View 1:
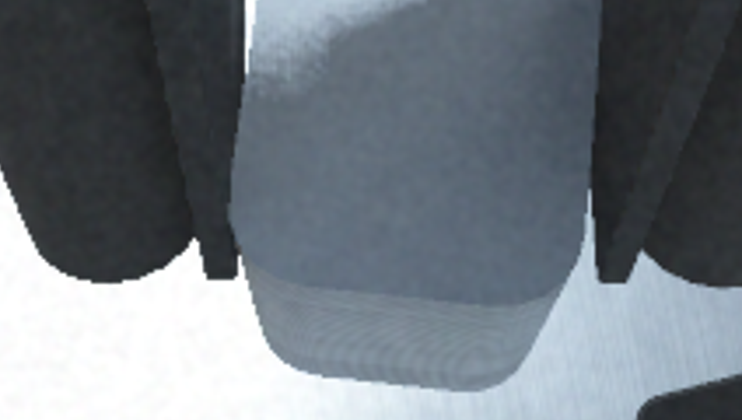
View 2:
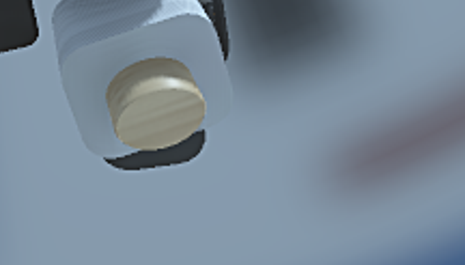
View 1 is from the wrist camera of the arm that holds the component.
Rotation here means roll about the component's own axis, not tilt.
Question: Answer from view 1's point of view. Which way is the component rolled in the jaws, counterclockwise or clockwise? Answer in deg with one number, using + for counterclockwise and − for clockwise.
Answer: -6
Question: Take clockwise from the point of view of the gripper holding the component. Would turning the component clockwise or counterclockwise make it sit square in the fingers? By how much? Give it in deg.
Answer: Counterclockwise, 6 degrees
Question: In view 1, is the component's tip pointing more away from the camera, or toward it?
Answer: Away
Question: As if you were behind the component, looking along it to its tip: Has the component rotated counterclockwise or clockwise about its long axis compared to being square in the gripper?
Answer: Clockwise
